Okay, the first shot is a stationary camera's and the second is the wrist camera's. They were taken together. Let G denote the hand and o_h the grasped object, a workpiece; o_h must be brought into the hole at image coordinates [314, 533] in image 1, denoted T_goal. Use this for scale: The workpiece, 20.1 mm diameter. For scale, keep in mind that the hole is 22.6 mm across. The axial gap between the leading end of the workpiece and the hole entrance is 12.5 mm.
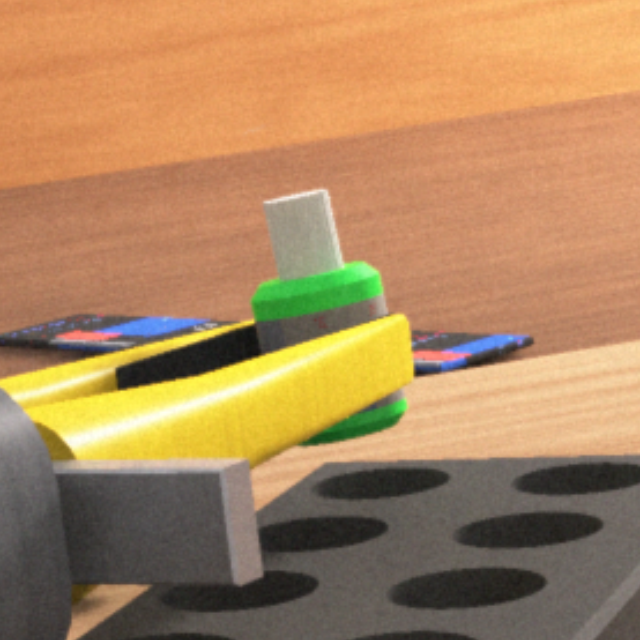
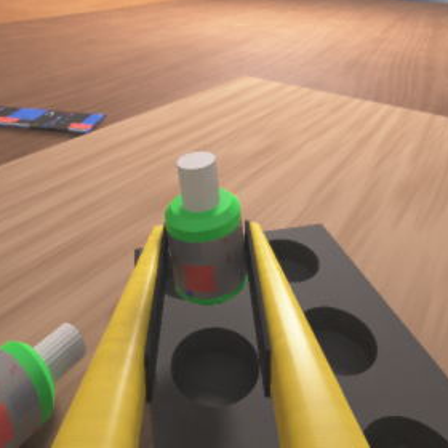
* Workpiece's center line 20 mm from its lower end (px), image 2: [203, 219]
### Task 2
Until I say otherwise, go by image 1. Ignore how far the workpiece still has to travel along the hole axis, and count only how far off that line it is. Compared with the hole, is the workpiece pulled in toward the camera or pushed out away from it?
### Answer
Pushed out
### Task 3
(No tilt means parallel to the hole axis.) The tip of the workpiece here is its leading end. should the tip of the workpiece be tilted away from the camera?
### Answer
yes
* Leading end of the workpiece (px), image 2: [212, 283]
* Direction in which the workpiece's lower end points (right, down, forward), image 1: [0.21, 0.96, 0.17]
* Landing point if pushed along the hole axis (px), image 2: [210, 321]
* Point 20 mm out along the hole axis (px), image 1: [301, 404]
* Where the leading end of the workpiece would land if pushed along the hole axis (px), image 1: [354, 512]
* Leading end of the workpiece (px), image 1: [346, 433]
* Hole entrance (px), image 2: [215, 363]
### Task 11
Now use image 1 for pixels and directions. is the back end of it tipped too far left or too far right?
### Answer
left
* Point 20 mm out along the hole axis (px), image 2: [217, 296]
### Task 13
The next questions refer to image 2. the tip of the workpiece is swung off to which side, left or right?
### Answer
right
